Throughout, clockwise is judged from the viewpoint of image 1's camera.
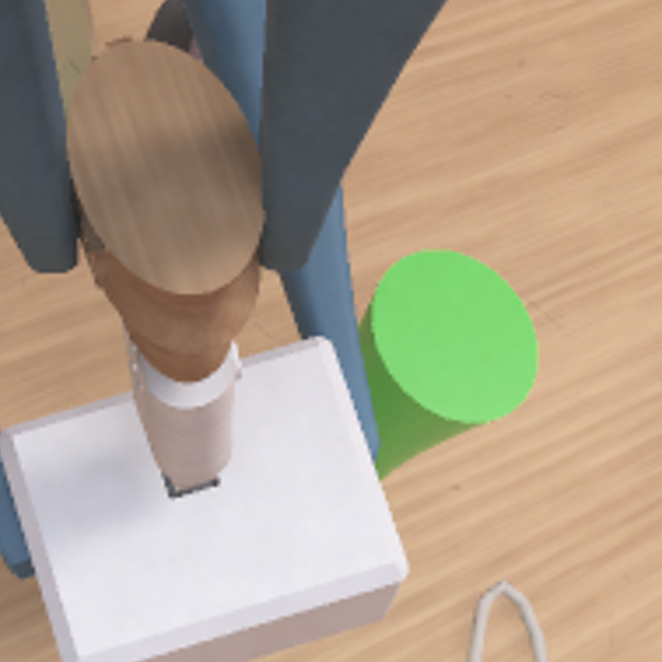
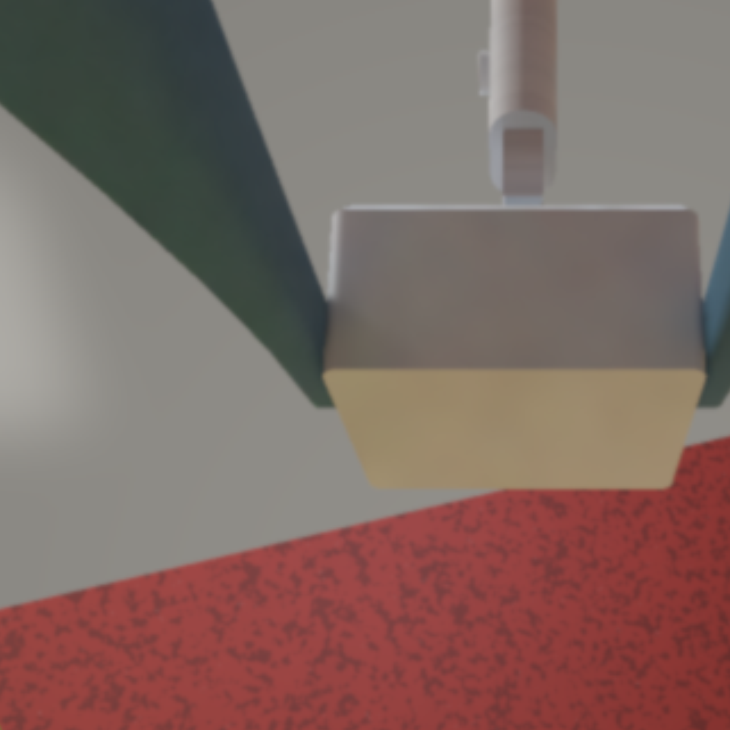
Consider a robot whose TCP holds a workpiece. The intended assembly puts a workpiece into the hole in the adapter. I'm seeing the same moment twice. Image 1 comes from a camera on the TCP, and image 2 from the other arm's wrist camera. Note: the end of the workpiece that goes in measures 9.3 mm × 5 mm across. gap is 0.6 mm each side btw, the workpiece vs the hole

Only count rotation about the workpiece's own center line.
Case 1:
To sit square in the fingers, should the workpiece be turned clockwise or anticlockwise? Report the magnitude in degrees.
Clockwise, 18°
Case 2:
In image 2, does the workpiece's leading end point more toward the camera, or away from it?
Toward
